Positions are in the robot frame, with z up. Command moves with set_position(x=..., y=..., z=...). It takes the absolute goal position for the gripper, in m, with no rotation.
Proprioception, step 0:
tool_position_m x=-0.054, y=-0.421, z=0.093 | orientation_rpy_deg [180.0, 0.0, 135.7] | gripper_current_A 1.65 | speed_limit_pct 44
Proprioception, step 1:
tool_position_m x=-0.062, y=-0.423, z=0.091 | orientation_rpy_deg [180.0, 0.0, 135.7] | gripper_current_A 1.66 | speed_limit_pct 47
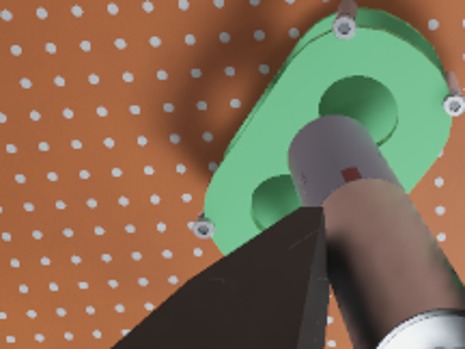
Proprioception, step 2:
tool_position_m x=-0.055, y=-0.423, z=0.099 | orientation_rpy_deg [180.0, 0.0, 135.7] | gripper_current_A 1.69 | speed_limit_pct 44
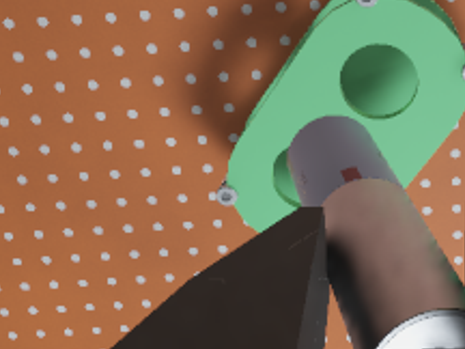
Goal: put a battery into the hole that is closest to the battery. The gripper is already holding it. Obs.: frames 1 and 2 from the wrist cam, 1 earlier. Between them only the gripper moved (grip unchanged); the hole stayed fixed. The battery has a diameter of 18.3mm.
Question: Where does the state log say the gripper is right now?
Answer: x=-0.055, y=-0.423, z=0.099

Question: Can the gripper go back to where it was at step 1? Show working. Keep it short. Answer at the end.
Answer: Now at x=-0.055, y=-0.423, z=0.099
Move by x=-0.007, y=0.000, z=-0.008
x: -0.055 - 0.007 = -0.062
y: -0.423 + 0.000 = -0.423
z: 0.099 - 0.008 = 0.091
So: set_position(x=-0.062, y=-0.423, z=0.091)

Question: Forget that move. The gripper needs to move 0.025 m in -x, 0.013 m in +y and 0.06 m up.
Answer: set_position(x=-0.080, y=-0.410, z=0.159)

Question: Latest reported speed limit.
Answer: 44%
